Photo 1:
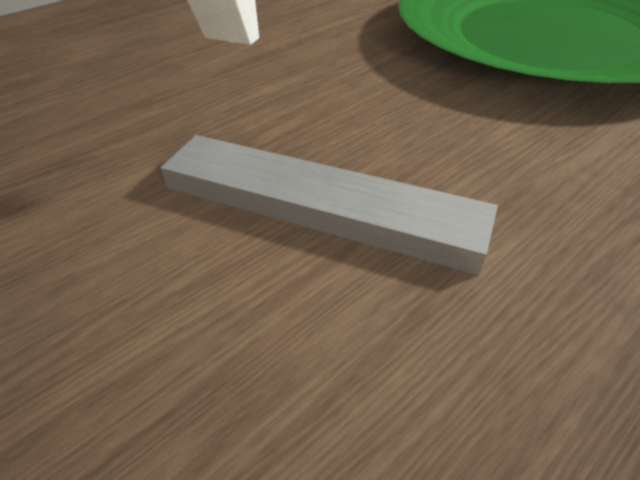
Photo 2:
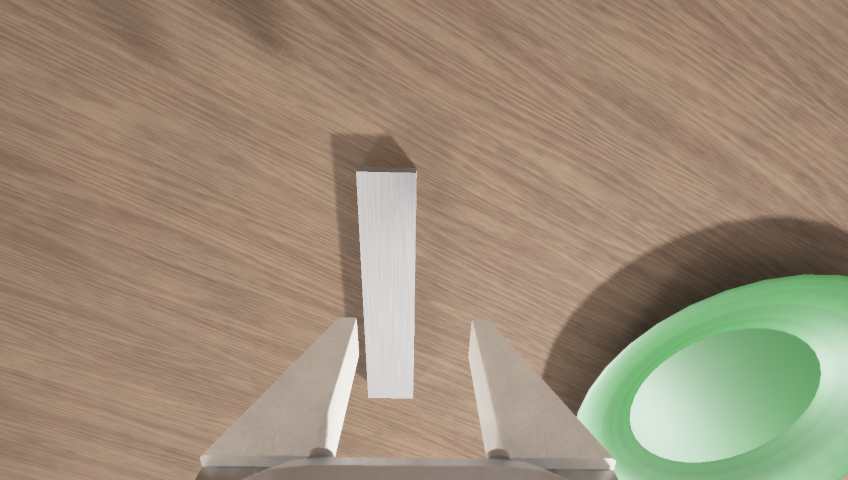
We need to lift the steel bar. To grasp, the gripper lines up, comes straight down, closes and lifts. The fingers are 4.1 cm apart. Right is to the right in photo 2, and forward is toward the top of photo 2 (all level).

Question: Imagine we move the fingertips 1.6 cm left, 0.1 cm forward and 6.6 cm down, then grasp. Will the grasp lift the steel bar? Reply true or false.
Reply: true

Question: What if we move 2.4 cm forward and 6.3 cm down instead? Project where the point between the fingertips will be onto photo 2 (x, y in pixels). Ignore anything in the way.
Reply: (415, 217)

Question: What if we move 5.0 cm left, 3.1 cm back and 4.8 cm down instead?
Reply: (321, 326)
